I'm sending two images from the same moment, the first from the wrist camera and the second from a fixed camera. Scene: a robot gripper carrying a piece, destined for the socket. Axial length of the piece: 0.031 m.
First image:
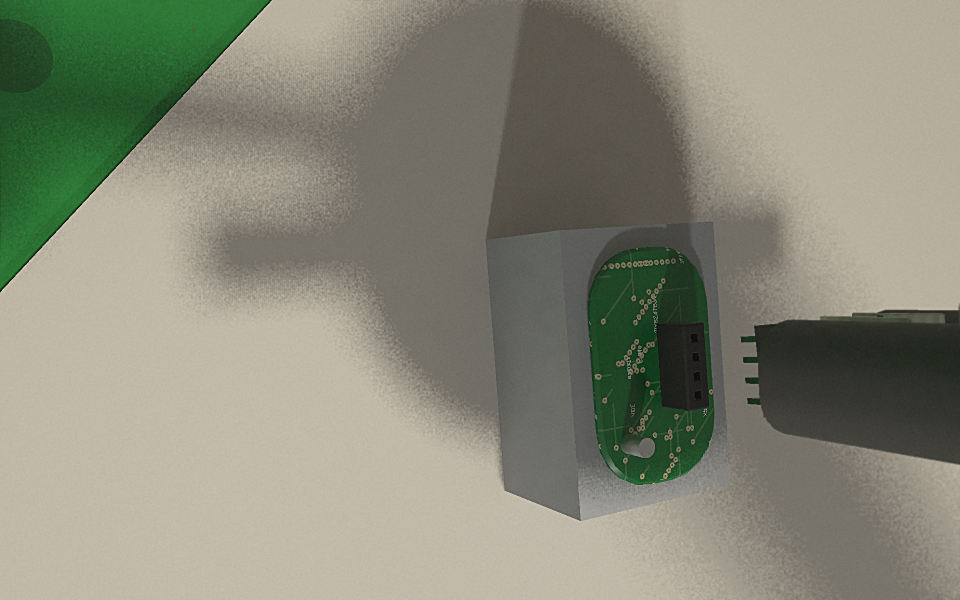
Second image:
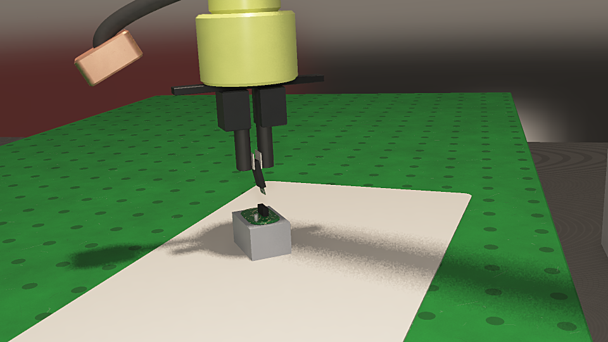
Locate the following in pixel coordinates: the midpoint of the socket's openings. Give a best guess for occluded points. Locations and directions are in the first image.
(697, 366)
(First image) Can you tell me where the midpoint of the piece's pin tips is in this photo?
(746, 370)
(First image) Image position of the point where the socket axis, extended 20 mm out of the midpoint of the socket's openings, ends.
(781, 375)
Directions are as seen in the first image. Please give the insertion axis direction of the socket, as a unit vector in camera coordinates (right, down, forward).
[-0.46, 0.00, 0.89]
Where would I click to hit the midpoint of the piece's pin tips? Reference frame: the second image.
(263, 193)
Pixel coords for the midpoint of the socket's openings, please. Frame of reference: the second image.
(262, 205)
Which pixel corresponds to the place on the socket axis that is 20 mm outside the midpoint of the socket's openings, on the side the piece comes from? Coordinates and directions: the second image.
(261, 184)
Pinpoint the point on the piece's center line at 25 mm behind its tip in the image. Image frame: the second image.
(255, 166)
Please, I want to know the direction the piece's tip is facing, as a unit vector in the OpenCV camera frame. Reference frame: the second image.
[0.25, 0.94, 0.23]
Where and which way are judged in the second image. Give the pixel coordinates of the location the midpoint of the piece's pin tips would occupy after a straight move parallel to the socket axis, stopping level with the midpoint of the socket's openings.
(264, 205)
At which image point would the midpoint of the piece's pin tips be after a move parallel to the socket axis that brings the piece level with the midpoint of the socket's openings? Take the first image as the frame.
(702, 365)
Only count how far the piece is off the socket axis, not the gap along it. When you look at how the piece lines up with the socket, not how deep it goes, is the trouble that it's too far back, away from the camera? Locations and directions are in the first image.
Yes
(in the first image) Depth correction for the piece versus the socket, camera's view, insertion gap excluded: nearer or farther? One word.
nearer
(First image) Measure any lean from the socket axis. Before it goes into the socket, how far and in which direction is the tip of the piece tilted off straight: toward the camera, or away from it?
11° away from the camera
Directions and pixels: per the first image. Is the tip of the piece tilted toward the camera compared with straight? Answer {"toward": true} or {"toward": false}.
{"toward": false}
